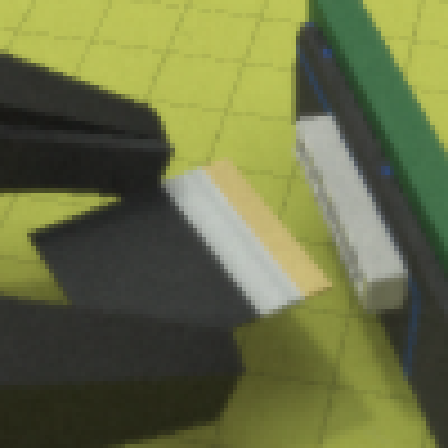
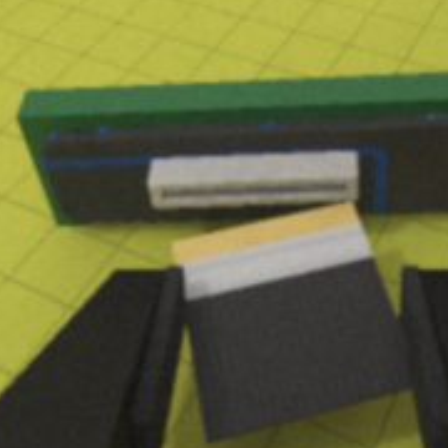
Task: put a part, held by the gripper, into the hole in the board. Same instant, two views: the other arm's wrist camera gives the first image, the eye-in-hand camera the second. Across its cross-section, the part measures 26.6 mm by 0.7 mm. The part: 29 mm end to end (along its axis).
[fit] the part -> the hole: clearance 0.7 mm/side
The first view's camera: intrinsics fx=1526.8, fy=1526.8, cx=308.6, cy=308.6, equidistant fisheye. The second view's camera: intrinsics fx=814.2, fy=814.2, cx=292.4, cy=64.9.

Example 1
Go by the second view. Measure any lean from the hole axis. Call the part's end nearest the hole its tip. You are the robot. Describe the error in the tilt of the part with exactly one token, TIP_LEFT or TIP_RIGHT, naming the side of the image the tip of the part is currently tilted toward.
TIP_LEFT
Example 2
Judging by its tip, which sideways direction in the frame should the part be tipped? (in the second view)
Right
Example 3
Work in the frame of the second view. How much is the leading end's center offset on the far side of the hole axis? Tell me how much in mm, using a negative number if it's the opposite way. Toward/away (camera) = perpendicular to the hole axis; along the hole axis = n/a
-2
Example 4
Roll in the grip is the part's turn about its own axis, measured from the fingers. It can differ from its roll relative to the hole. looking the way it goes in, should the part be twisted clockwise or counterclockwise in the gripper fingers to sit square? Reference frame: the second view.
clockwise
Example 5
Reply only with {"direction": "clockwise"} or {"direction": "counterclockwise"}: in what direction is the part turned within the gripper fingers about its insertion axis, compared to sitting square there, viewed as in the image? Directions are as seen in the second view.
{"direction": "counterclockwise"}
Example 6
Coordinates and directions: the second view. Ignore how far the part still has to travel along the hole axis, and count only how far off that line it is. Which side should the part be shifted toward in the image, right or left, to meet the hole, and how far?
Left, 2 mm
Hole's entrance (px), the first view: [328, 212]
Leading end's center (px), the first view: [277, 220]
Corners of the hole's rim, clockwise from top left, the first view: [298, 139], [362, 281], [361, 292], [297, 151]
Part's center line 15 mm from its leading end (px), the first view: [173, 261]
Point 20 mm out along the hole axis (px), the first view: [179, 238]
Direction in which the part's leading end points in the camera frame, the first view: [0.86, -0.36, 0.37]
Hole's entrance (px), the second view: [254, 192]
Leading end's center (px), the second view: [263, 223]
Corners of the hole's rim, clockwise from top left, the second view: [162, 191], [345, 184], [345, 193], [164, 200]
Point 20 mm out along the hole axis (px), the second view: [248, 306]
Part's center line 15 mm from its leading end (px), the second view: [288, 311]
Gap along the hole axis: 7 mm
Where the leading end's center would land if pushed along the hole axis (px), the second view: [264, 184]
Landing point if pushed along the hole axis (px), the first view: [333, 211]
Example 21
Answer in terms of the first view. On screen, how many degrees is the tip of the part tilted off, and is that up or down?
11°, up
